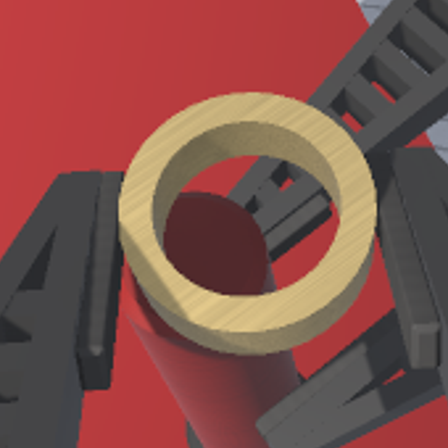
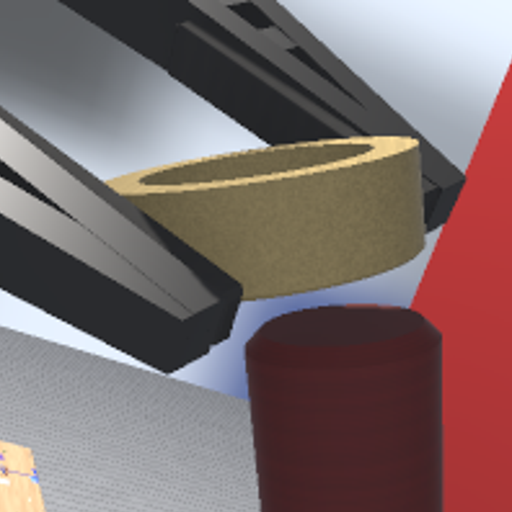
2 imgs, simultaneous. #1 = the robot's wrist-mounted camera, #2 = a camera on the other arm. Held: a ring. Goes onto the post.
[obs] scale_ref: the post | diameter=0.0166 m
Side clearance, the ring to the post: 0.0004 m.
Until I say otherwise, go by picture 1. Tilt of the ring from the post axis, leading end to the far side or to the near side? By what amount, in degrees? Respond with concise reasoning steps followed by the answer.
Leading end at [251, 235]
10 mm back along its center line: [243, 193]
If it were straight, that would be at [239, 188]
The difference has a component of 5.8 px to the near side
At about 10.0 px/mm, that's 5.8 / 10.0 = 0.6 mm
Its back end leans asin(0.6 / 10) = 3° that way, so its leading end points to the far side
Answer: far side, 3°
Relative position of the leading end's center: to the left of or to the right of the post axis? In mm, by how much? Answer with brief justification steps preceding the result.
Leading end at [251, 235], post at [186, 257]
Gap along the axis ≈ 6.1 mm
Pushed straight on, it lands at [258, 260]
Its miss has a component of 67.3 px right
Scale that way ≈ 9.79 px/mm
Offset = 67.3 / 9.79 = 6.9 mm
Answer: right, 6.9 mm
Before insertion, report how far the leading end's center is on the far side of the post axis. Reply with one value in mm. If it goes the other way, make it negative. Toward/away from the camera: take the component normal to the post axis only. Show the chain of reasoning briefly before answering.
Picture 1: leading end at [251, 235], post at [186, 257]
Picture 2: leading end at [270, 265], post at [341, 323]
Let g be the gap along the axis, d the offset away from picture 1's camera, and s the offset to the right in picture 1
s ≈ 6.9 mm
In picture 1 it looks -0.5 mm out along the axis: 0.43 g + 0.9 d - 0.06 s = -0.5
In picture 2 it looks 4.6 mm out along the axis: 0.97 g - 0.08 d - 0.23 s = 4.6
Solving: g = 6.1 mm, d = -3.0 mm
Answer: -3.0
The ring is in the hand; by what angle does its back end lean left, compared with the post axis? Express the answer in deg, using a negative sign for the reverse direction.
-1
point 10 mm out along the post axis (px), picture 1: [169, 214]
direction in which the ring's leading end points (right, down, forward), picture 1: [0.11, 0.48, 0.87]
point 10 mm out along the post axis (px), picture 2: [334, 196]
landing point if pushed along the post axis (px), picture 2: [277, 345]
